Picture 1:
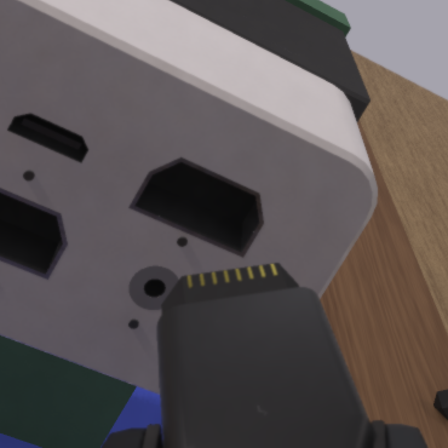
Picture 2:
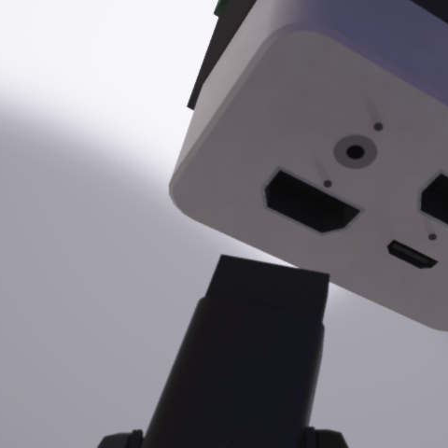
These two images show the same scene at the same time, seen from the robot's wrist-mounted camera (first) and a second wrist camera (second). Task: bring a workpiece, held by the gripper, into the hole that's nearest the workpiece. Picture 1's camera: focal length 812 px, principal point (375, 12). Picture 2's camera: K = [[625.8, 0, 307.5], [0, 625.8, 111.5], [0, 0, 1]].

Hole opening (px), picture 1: (203, 204)
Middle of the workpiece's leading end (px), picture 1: (231, 299)
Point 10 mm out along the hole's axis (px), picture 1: (201, 230)
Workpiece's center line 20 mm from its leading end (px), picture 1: (249, 377)
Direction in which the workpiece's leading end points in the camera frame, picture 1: [-0.29, -0.22, 0.93]
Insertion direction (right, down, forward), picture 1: [-0.15, -0.26, 0.95]
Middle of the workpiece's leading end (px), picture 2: (275, 280)
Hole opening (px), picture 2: (307, 205)
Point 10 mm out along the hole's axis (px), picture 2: (305, 236)
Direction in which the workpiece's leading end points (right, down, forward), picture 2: [0.19, -0.59, 0.78]
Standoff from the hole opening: 26.4 mm
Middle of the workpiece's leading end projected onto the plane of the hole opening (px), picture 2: (285, 193)
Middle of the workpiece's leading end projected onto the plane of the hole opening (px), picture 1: (233, 219)

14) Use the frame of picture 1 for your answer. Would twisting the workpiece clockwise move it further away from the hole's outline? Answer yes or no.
No

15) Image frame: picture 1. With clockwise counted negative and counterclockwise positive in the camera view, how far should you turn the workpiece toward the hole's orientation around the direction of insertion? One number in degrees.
-30°

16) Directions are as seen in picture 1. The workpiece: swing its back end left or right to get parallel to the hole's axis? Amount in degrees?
8° left

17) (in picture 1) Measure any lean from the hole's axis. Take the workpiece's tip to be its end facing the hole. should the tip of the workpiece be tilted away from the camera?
no

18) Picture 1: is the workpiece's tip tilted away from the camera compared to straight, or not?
yes

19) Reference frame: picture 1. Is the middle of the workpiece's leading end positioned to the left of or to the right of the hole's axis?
Right

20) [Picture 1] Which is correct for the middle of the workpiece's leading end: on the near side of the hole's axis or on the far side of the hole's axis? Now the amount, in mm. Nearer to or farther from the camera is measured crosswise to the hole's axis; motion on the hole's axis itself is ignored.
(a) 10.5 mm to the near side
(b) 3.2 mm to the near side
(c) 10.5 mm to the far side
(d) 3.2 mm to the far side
d

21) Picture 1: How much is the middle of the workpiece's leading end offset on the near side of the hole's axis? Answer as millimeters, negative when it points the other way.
-3.2

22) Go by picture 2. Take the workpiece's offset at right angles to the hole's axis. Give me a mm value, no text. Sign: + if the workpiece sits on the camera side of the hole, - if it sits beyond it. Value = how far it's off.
3.5

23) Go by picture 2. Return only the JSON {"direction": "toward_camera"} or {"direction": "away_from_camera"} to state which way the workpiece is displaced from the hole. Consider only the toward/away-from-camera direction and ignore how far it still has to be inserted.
{"direction": "toward_camera"}
